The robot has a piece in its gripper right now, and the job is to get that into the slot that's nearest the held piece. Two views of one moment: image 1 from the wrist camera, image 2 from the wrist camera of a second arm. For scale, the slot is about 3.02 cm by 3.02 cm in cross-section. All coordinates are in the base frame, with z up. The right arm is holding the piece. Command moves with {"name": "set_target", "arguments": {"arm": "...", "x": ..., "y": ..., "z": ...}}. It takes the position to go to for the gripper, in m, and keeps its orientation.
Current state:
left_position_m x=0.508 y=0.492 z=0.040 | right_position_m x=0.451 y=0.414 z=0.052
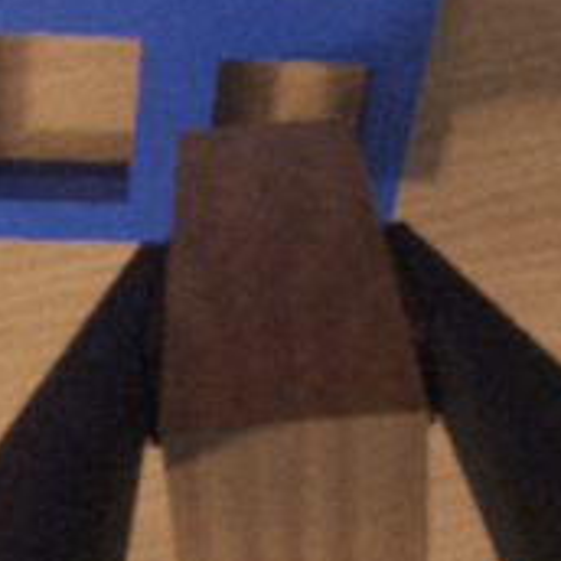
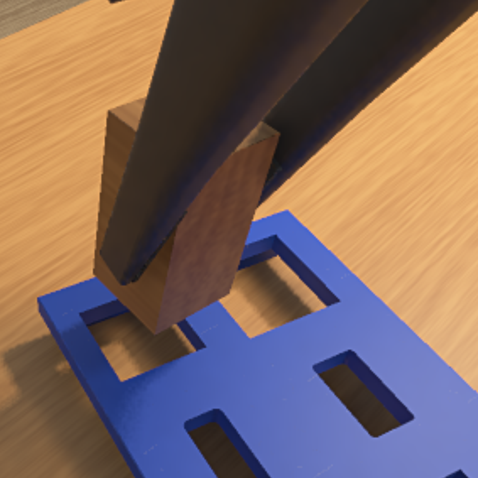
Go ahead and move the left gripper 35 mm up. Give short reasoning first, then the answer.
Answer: Now at x=0.508 y=0.492 z=0.040
Move by x=0.000 y=0.000 z=0.035
x: 0.508 + 0.000 = 0.508
y: 0.492 + 0.000 = 0.492
z: 0.040 + 0.035 = 0.075
Answer: {"name": "set_target", "arguments": {"arm": "left", "x": 0.508, "y": 0.492, "z": 0.075}}
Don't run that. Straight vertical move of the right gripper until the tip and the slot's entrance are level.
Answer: {"name": "set_target", "arguments": {"arm": "right", "x": 0.451, "y": 0.414, "z": 0.034}}
